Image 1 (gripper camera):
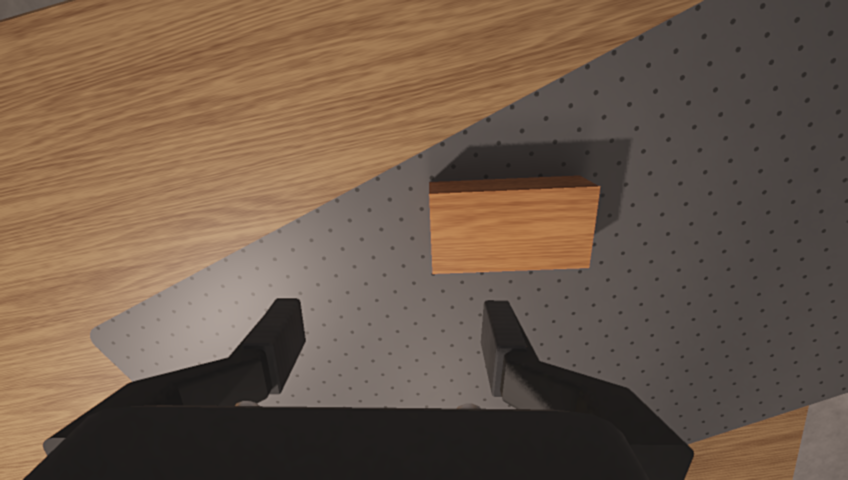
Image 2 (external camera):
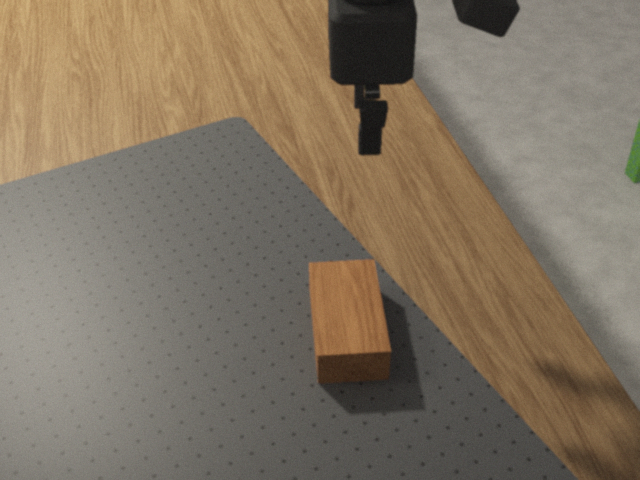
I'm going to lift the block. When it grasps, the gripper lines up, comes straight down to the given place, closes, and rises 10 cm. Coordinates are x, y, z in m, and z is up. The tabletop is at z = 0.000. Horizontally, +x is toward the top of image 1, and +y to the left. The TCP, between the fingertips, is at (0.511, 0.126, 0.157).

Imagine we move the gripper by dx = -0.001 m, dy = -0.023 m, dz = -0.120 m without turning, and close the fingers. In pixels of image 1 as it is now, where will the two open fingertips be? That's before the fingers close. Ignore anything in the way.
(400, 210) and (491, 211)

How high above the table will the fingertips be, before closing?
0.037 m

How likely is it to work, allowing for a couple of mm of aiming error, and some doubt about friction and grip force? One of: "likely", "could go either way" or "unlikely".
unlikely
